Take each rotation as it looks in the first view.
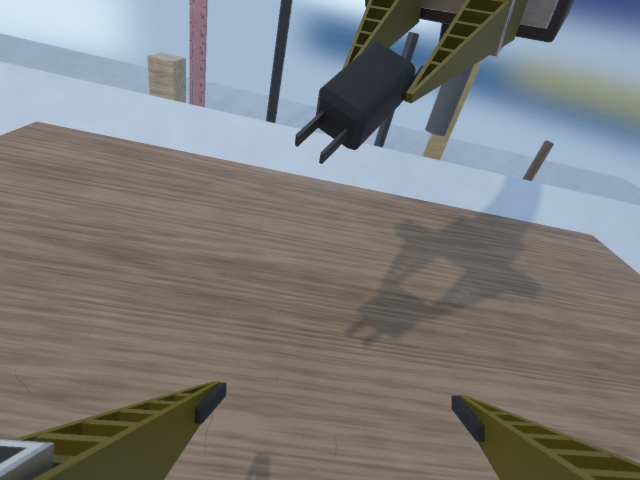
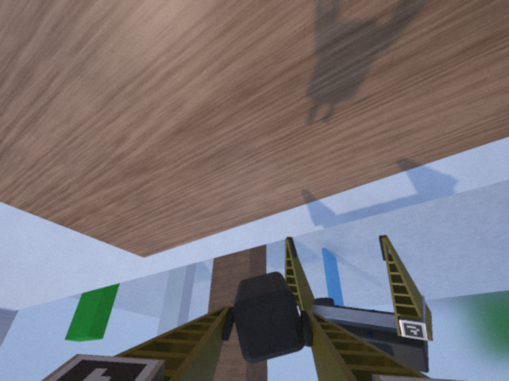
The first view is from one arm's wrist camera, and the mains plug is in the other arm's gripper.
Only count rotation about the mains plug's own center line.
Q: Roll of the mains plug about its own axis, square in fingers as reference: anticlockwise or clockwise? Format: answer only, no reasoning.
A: clockwise
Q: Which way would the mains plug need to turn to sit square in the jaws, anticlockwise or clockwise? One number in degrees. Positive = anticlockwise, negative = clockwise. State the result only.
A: 16
